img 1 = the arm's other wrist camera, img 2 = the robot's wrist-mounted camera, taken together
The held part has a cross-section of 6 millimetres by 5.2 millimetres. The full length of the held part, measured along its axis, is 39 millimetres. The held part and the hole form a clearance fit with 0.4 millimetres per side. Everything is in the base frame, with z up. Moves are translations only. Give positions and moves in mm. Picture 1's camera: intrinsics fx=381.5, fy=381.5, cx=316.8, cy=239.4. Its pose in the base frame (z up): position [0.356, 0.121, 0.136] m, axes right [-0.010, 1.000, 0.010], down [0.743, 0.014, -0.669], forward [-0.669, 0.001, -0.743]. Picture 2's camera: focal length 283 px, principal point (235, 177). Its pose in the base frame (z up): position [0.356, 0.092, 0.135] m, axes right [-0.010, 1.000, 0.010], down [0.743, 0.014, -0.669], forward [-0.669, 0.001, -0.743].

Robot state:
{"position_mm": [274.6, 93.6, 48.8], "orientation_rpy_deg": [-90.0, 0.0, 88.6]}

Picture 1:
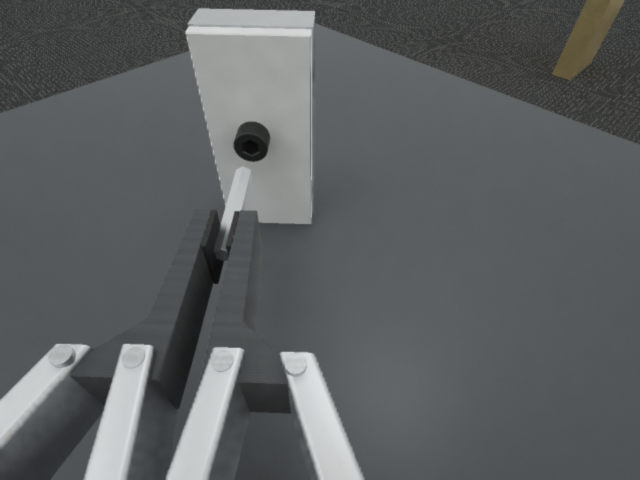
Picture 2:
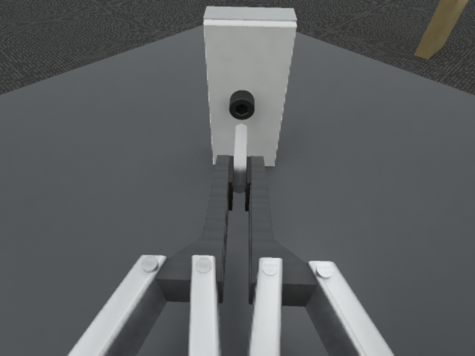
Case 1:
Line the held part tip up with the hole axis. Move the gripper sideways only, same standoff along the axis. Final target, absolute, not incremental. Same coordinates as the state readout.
[274.6, 93.6, 48.8]
